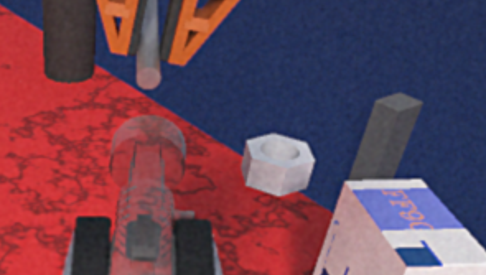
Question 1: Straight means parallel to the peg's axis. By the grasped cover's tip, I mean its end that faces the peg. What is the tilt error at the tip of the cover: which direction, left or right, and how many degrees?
Right, 2°
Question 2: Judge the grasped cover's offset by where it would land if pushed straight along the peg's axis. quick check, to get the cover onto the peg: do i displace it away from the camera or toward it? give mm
toward the camera, 4.3 mm
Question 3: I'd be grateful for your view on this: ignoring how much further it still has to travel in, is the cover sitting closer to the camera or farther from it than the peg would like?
farther
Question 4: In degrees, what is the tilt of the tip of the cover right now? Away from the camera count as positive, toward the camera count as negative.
+2°
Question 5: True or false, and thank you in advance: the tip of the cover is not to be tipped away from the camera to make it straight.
True
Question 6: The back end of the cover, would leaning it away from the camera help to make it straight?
Yes
